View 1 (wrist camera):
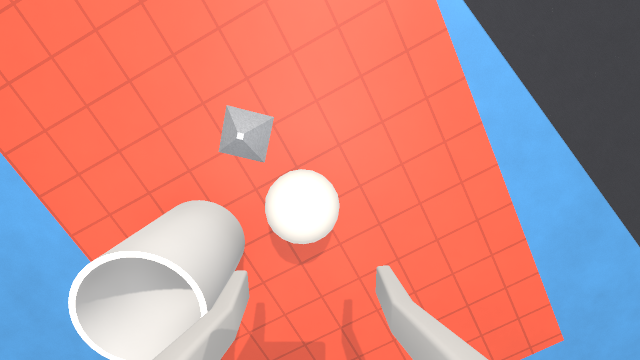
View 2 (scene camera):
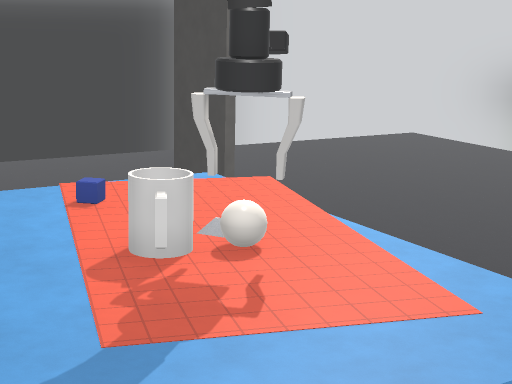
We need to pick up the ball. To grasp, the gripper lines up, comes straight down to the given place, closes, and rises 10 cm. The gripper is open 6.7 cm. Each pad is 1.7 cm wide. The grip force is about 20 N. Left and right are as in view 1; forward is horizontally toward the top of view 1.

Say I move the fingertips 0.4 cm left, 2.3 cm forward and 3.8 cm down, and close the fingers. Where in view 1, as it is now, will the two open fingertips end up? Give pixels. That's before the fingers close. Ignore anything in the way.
[252, 216] and [356, 213]

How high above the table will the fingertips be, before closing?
4.7 cm

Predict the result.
It slips out of the fingers as they lift.

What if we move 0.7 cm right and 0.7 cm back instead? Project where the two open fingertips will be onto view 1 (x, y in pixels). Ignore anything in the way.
[262, 297] and [388, 292]

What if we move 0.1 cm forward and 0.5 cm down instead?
[250, 277] and [373, 273]
